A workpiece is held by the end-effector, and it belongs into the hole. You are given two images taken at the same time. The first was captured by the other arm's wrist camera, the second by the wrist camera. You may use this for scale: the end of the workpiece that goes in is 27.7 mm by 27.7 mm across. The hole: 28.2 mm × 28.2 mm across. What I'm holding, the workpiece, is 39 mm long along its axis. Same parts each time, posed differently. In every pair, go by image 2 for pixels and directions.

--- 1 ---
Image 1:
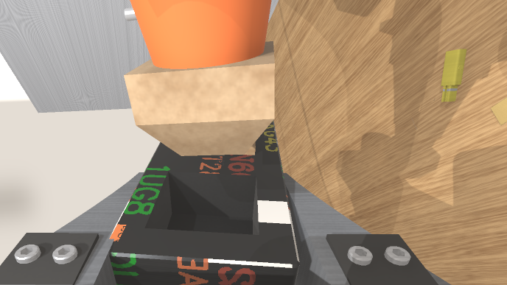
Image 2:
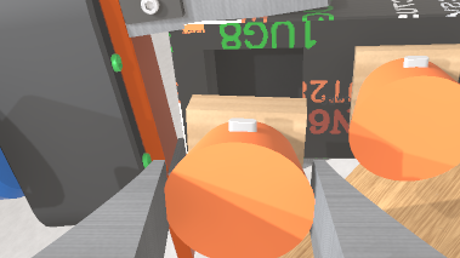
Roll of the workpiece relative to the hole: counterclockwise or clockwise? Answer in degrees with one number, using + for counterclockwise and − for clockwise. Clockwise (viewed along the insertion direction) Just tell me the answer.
-3.3
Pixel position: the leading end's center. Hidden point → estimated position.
[250, 131]
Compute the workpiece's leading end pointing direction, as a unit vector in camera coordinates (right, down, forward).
[0.10, -0.53, 0.84]

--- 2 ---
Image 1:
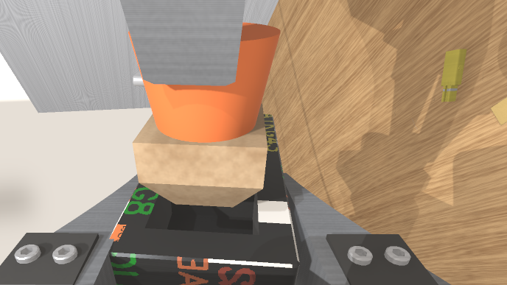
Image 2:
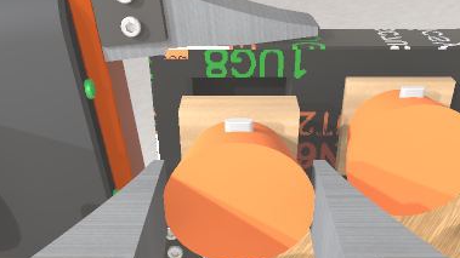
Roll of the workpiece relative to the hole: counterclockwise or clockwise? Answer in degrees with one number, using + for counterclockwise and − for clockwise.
0.0
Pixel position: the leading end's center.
[239, 130]
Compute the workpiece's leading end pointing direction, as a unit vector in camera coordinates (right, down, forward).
[0.01, -0.54, 0.84]

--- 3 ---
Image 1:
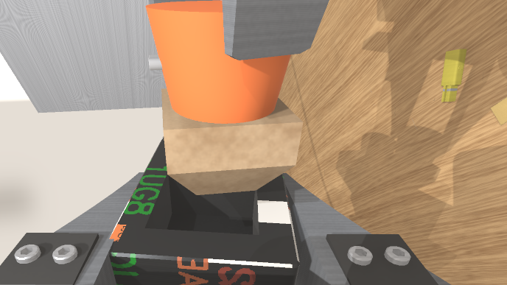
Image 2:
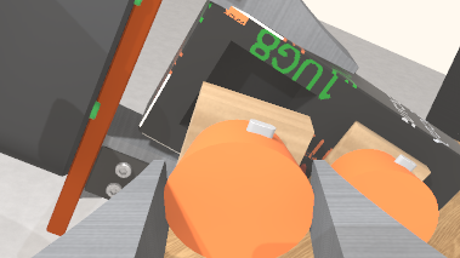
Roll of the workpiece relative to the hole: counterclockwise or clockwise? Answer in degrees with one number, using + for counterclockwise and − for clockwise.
13.4
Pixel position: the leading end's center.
[238, 131]
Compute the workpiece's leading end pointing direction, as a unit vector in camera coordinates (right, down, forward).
[0.01, -0.54, 0.84]

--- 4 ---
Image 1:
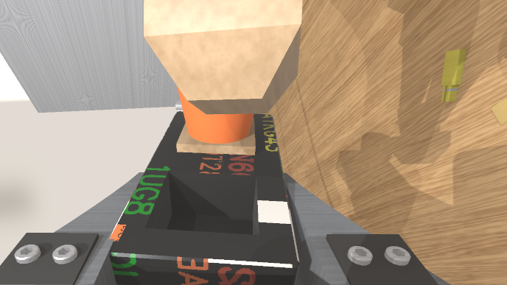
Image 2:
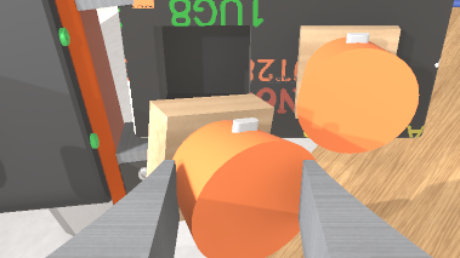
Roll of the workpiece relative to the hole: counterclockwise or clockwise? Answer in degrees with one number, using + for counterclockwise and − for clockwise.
-9.0
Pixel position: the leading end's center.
[182, 133]
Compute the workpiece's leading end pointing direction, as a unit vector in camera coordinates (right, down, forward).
[-0.49, -0.50, 0.71]
